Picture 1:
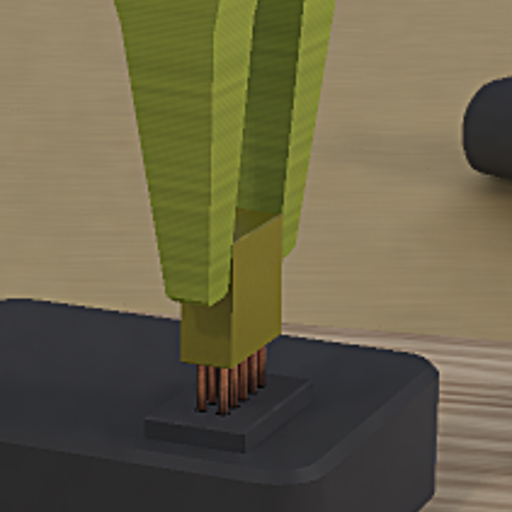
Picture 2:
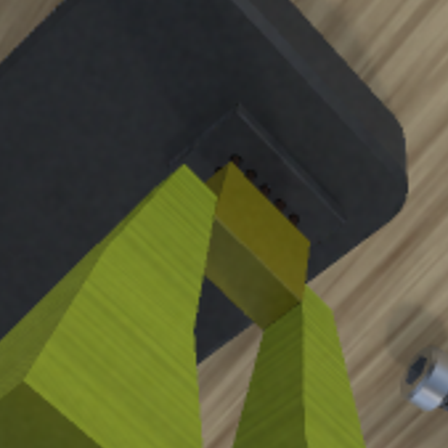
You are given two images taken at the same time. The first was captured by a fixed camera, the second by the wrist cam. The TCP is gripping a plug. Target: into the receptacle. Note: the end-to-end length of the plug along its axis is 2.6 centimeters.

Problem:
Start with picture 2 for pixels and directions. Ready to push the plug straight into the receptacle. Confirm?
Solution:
Yes. It's lined up and straight, so push it straight in.
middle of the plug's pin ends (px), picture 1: [231, 396]
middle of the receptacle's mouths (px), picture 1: [230, 397]
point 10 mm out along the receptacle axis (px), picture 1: [230, 333]
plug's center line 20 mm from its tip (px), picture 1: [232, 266]
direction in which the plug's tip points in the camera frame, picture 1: [-0.02, 0.92, 0.40]
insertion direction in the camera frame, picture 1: [-0.02, 0.92, 0.40]
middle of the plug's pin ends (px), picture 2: [257, 196]
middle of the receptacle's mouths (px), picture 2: [257, 196]
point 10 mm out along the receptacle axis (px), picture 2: [250, 224]
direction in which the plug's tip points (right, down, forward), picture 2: [0.07, -0.47, 0.88]
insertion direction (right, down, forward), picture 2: [0.07, -0.47, 0.88]
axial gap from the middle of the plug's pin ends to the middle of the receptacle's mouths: 0 mm
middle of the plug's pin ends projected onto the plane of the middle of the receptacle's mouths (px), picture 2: [257, 195]
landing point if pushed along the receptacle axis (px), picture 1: [231, 397]
